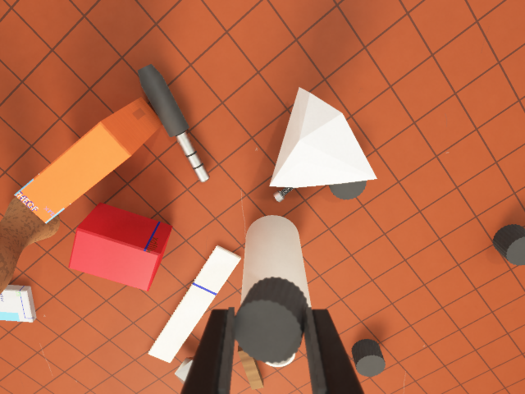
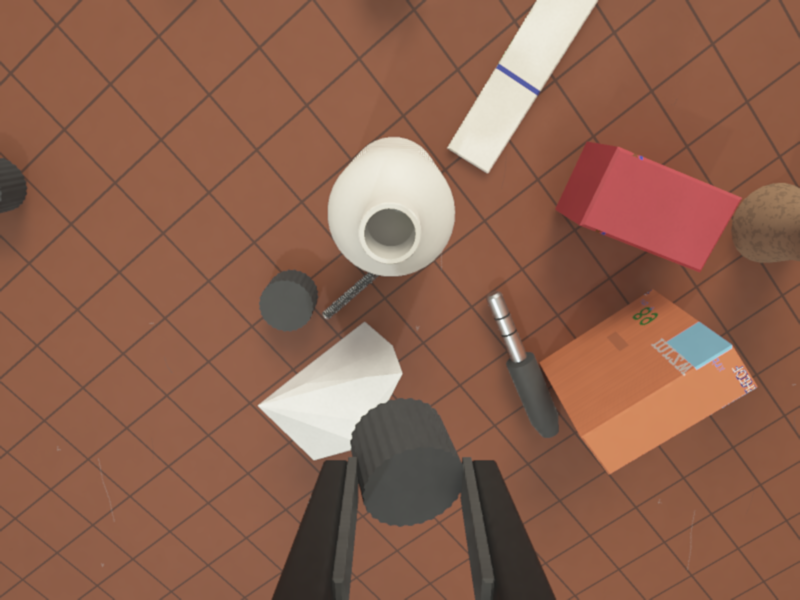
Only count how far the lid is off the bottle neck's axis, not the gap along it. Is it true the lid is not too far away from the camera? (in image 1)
Yes
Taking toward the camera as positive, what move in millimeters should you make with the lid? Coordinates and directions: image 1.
-39.3 mm
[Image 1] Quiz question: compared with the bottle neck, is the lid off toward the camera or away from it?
Toward it
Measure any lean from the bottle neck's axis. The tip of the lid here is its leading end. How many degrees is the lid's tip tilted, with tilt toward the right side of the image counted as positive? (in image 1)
13°
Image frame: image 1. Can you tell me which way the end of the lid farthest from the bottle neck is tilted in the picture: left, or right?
Left
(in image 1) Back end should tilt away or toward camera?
away
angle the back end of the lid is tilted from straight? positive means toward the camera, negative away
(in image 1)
+11°
